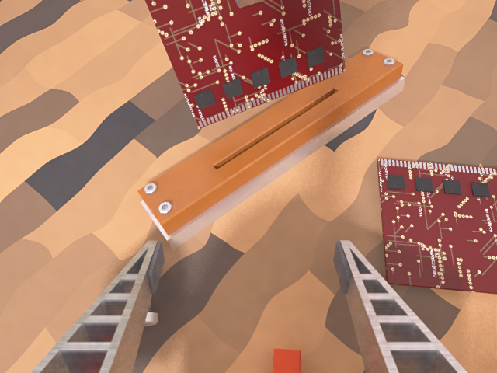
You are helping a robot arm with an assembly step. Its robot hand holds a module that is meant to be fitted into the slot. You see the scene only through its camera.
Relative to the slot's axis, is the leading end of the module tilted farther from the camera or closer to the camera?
Closer

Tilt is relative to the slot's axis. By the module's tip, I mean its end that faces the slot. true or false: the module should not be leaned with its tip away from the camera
false

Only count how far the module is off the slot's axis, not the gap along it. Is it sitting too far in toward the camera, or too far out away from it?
Too far out away from it

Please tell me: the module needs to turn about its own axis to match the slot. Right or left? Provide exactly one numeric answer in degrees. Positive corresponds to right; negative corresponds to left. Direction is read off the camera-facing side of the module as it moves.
18

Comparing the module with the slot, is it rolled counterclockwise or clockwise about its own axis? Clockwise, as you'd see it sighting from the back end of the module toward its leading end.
Clockwise

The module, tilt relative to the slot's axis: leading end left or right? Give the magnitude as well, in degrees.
Right, 5 degrees

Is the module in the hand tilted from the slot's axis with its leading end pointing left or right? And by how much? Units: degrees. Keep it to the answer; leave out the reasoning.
Right, 5 degrees
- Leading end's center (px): (272, 99)
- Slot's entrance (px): (279, 125)
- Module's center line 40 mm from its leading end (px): (253, 17)
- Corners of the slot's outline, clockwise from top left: (213, 164), (334, 87), (338, 90), (217, 168)
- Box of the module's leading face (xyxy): [201, 71, 342, 128]
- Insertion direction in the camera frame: [0.16, 0.64, 0.75]
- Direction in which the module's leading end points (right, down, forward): [0.25, 0.72, 0.65]
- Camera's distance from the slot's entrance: 18.8 cm
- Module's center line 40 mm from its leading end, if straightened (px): (261, 21)
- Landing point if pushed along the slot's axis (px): (275, 118)
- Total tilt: 9 degrees
